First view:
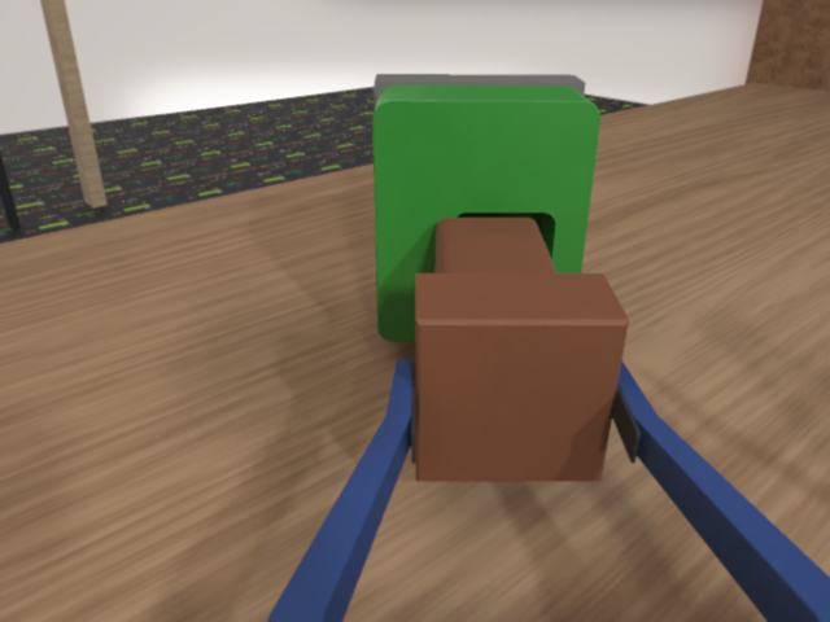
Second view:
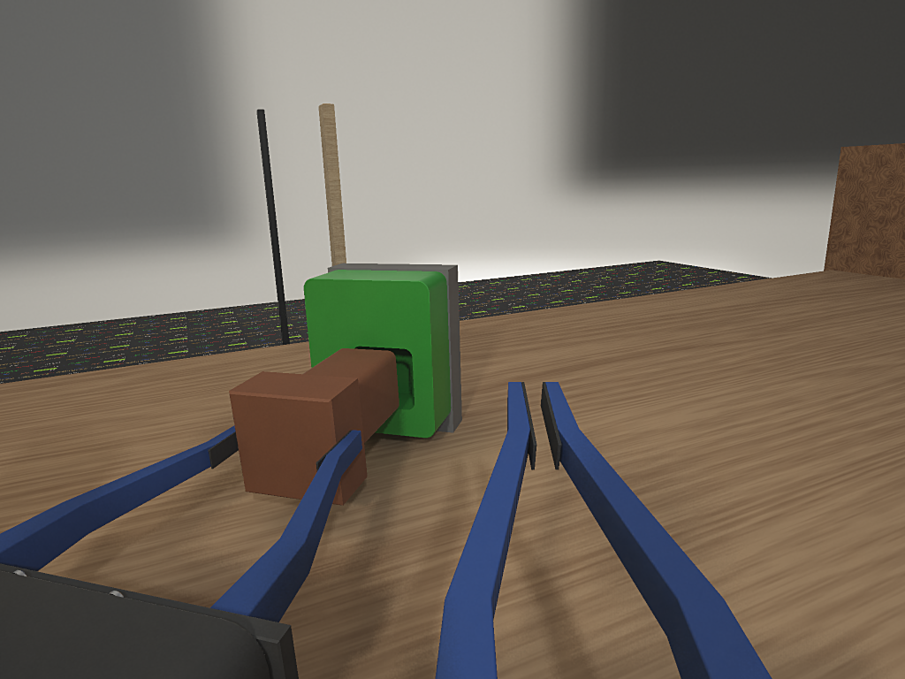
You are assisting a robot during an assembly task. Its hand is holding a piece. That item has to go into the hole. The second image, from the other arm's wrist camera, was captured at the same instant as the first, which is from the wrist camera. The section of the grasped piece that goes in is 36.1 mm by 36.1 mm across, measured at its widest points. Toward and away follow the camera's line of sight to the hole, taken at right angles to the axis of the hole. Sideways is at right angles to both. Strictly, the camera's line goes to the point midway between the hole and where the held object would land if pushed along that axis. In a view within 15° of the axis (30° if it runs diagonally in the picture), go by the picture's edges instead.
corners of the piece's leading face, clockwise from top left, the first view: x=439, y=219, x=534, y=219, x=526, y=303, x=437, y=303
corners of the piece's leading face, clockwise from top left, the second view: x=340, y=349, x=394, y=352, x=398, y=407, x=345, y=403
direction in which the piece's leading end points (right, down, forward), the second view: [0.29, -0.29, 0.91]
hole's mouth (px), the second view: x=383, y=378
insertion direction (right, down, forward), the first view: [0.00, -0.45, 0.89]

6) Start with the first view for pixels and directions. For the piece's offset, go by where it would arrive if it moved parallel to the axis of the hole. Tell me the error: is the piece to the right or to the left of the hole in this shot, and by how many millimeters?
To the left, 6 millimeters

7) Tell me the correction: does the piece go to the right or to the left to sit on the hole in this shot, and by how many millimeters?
To the right, 6 millimeters

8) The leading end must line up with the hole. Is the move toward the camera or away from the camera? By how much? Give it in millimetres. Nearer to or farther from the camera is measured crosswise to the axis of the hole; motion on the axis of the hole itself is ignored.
3 mm away
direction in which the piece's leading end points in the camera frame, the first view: [0.00, -0.48, 0.88]
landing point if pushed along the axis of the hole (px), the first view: x=483, y=258
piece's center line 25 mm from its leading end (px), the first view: x=491, y=293
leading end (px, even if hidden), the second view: x=369, y=378

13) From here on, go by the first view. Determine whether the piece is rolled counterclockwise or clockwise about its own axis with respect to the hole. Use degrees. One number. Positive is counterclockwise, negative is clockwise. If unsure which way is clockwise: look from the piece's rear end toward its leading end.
0

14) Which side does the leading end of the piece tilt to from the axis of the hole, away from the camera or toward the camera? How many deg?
1 deg toward
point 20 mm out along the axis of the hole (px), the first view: x=508, y=282
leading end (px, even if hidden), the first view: x=484, y=262
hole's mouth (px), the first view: x=502, y=260
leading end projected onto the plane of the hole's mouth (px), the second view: x=372, y=376
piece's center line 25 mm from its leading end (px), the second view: x=349, y=394
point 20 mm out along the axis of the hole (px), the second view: x=369, y=390
